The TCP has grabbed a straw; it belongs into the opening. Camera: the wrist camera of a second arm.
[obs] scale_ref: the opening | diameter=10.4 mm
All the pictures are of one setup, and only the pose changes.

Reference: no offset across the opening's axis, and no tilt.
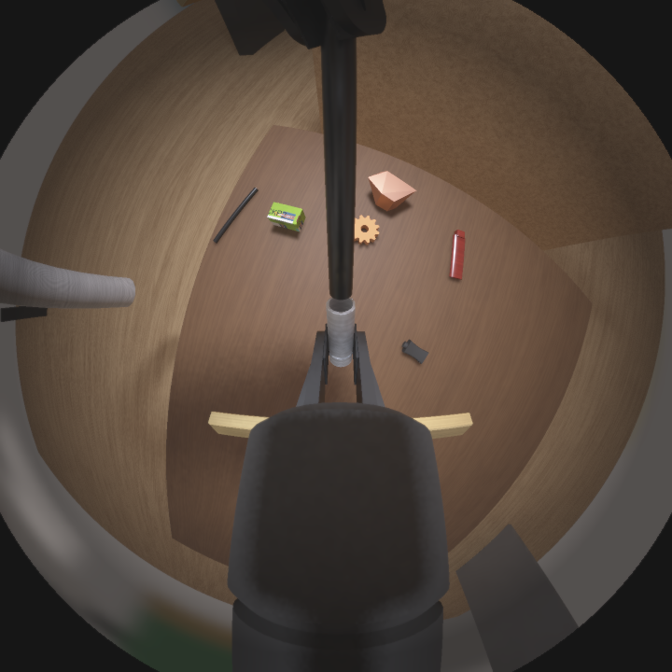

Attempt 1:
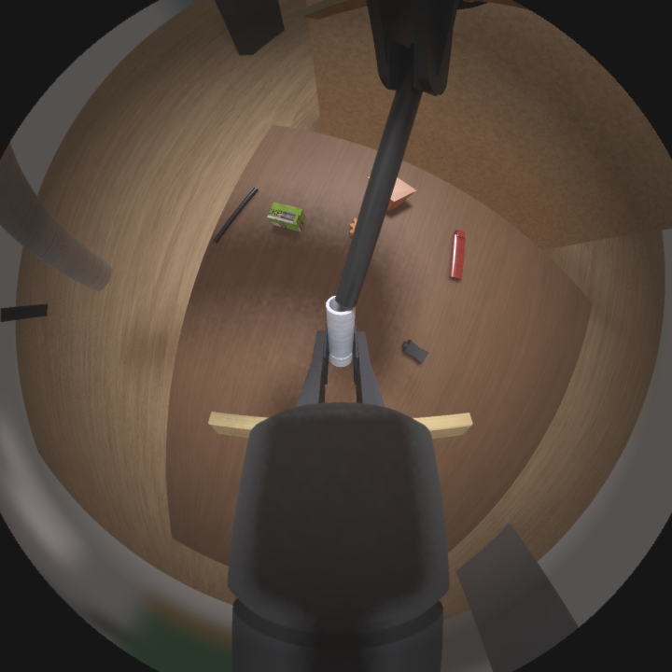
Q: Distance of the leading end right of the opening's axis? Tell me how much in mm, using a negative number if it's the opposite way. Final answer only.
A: 2.0

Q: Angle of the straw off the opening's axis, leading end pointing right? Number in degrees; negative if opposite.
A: -15

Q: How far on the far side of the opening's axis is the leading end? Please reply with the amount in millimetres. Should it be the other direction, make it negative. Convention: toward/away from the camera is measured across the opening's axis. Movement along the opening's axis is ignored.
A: -1.1

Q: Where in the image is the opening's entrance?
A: (340, 303)
